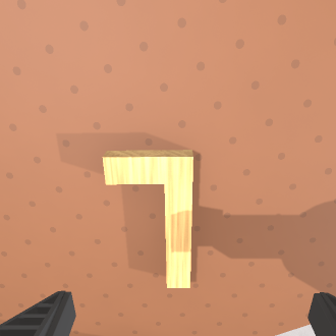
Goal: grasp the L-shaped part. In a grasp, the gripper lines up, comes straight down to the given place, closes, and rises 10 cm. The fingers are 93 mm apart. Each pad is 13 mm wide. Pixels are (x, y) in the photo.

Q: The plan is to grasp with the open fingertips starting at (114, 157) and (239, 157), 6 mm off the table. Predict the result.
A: A finger hits the L-shaped part on the way in.
